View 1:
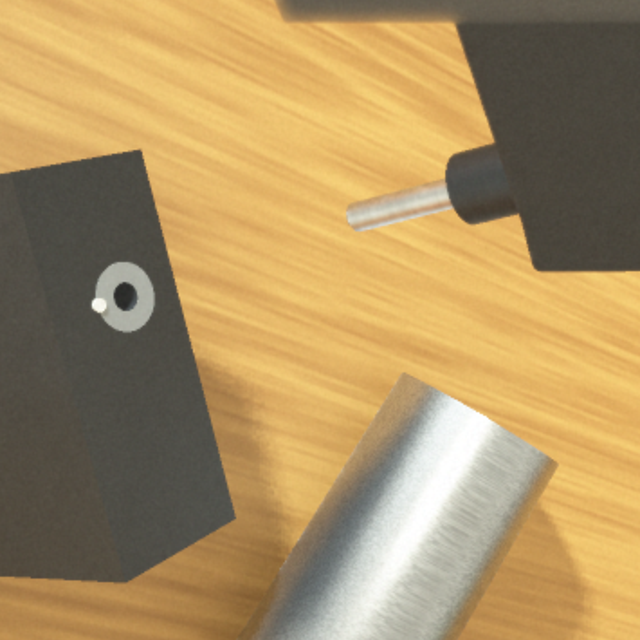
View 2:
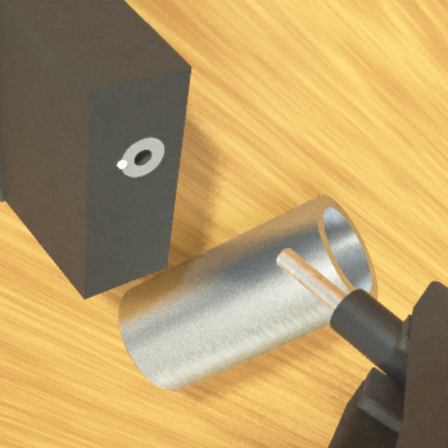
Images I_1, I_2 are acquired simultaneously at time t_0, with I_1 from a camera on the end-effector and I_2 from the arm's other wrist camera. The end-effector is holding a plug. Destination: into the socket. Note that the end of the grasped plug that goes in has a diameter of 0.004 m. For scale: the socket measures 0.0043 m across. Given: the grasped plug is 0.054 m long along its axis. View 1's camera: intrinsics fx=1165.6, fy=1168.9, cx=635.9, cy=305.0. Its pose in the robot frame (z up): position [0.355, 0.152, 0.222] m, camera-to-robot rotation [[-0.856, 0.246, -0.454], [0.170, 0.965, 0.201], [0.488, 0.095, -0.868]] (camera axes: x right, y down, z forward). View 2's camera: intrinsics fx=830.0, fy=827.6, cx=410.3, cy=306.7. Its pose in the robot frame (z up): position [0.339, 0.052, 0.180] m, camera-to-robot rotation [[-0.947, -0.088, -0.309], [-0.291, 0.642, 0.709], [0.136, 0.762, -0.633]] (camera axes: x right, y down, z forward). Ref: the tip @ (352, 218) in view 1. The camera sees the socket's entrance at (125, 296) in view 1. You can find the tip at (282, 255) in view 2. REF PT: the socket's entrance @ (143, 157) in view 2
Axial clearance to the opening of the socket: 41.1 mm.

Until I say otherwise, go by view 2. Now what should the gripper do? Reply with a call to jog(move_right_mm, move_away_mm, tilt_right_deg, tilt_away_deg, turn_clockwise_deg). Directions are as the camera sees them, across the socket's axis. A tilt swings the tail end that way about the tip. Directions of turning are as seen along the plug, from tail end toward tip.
jog(-7.2, 3.3, -6, 2, 0)
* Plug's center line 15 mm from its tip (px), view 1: (446, 193)
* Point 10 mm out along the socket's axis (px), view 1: (174, 291)
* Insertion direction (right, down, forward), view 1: [-0.90, 0.07, 0.44]
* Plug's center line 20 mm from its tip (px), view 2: (355, 315)
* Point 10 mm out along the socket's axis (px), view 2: (169, 186)
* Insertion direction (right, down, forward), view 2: [-0.66, -0.67, 0.33]
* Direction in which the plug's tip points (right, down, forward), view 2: [-0.73, -0.58, 0.36]
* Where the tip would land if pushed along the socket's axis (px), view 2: (161, 127)
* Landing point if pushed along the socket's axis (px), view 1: (134, 245)
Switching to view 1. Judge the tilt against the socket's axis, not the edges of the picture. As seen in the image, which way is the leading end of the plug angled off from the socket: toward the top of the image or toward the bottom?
bottom
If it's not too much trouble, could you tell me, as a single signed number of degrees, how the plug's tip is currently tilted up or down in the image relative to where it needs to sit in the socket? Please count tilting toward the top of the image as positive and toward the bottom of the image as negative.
-6°
